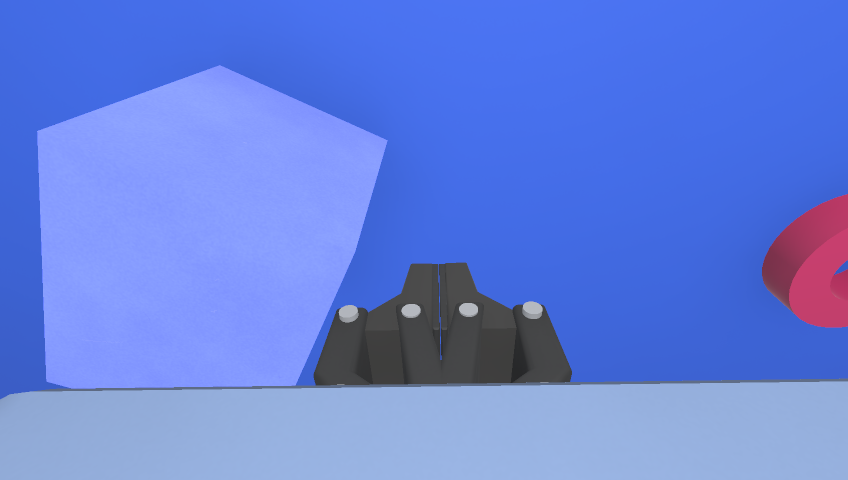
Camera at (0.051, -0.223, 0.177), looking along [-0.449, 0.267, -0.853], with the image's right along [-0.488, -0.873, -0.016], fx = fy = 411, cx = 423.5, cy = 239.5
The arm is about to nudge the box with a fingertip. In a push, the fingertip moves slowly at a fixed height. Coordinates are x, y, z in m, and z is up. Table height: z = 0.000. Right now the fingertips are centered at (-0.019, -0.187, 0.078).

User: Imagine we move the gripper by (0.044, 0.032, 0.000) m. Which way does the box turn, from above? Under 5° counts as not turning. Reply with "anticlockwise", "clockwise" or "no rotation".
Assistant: anticlockwise

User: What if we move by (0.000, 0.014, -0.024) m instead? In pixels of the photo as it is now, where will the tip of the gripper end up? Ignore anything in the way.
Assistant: (404, 262)

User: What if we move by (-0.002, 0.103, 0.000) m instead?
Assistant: (197, 396)
